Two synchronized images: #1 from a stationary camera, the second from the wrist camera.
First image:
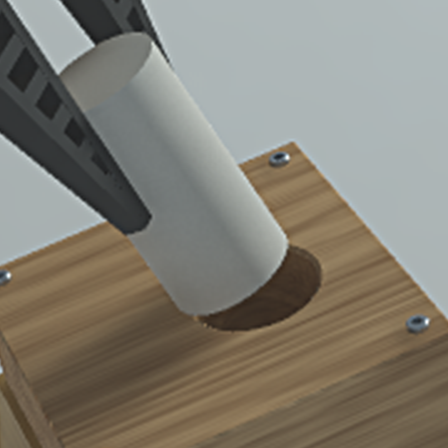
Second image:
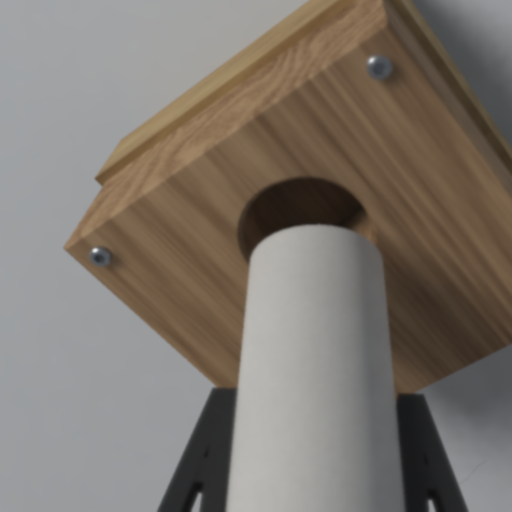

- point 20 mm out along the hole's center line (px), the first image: (228, 202)
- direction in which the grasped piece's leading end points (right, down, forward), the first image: [0.54, 0.77, 0.34]
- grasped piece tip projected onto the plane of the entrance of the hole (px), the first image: (237, 293)

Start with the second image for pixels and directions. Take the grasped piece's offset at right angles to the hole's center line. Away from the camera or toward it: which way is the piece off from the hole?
away
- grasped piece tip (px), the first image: (231, 270)
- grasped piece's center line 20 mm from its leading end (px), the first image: (176, 191)
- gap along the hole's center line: 5.5 mm
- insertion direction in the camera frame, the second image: [0.02, -0.43, 0.90]

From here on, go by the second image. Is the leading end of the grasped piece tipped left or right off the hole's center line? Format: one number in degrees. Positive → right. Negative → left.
-2

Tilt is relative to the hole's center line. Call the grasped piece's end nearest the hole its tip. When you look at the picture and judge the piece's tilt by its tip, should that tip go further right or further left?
The tip should go further right.
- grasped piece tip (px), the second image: (316, 266)
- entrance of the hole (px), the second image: (306, 237)
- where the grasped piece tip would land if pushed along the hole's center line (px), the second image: (317, 248)
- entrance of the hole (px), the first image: (253, 286)
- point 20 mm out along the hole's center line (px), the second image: (301, 309)

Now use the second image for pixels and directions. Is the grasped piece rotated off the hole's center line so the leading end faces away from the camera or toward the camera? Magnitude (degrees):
toward, 17°

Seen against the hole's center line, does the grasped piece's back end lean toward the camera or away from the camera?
away

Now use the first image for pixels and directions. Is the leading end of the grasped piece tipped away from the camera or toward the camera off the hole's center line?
toward

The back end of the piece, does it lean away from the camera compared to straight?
Yes

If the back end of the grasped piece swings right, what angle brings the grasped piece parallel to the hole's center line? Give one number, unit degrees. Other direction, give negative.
16

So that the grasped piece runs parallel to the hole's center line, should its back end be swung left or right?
right
